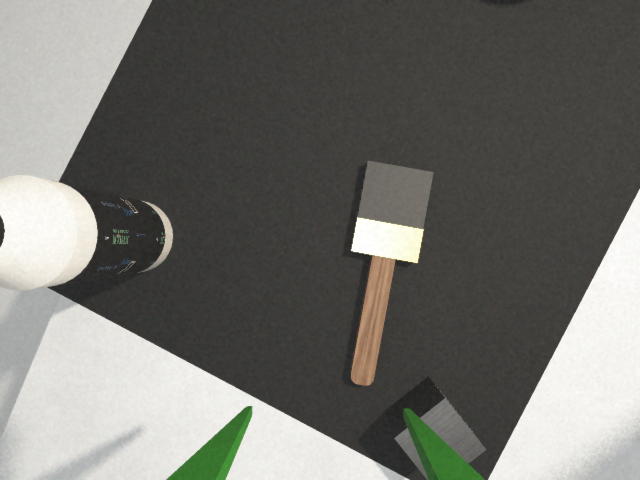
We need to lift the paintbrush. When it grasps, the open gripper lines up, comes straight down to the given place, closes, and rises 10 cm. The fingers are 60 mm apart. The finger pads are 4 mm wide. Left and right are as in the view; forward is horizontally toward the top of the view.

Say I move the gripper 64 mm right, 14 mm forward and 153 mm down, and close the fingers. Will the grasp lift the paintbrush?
No.
